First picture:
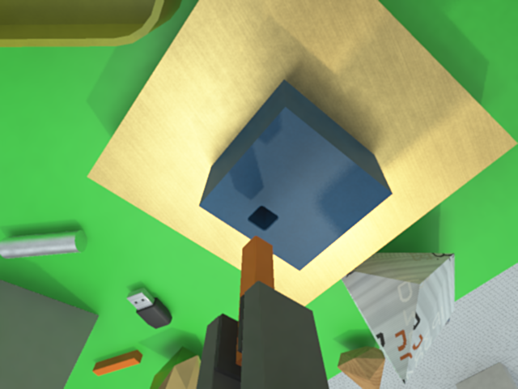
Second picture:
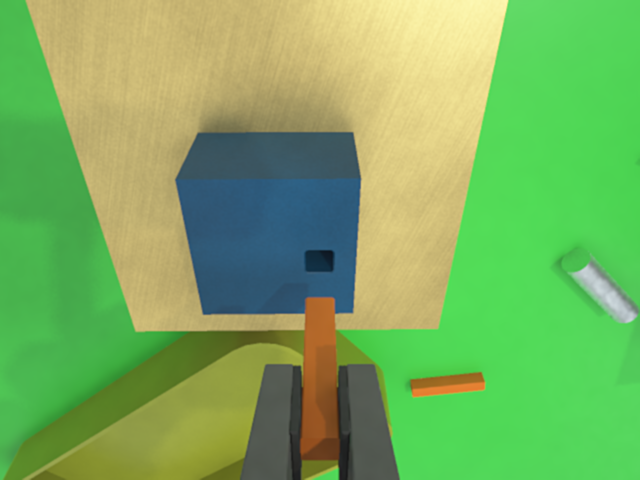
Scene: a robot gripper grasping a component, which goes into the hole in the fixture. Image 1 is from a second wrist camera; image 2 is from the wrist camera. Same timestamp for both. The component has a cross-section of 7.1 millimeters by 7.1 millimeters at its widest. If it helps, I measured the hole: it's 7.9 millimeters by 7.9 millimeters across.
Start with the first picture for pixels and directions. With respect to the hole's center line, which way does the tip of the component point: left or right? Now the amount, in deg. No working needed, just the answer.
2° left

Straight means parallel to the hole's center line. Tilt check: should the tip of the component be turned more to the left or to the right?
right

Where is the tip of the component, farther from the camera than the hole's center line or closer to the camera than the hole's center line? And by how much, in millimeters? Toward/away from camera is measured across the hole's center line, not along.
1.0 mm closer

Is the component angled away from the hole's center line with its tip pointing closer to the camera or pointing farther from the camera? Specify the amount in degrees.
1° closer

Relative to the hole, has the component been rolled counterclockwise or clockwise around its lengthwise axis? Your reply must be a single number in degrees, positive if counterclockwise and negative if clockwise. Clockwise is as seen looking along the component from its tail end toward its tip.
0

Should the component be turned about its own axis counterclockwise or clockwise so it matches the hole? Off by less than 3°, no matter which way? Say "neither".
neither

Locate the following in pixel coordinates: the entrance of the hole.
(263, 218)

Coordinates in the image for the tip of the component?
(257, 247)

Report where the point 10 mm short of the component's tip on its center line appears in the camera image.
(257, 270)

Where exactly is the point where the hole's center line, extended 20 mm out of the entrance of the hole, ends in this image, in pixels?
(260, 257)

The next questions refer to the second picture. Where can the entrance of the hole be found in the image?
(319, 262)

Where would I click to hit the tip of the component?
(320, 308)

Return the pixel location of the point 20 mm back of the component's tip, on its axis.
(320, 370)

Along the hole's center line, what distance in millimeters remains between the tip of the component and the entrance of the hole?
16.6 mm

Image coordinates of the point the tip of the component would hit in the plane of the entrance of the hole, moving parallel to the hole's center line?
(319, 266)

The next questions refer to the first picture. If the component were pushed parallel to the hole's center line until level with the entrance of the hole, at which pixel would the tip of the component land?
(259, 216)

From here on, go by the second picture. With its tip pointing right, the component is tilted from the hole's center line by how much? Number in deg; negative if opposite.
1
